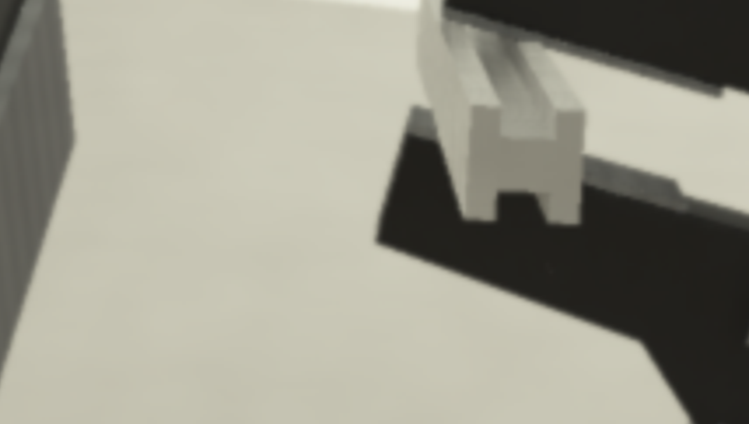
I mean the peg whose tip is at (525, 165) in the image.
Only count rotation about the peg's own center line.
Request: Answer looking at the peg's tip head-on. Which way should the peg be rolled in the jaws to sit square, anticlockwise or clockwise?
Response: Clockwise
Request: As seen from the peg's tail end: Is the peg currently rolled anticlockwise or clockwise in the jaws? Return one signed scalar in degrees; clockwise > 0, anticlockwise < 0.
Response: 13
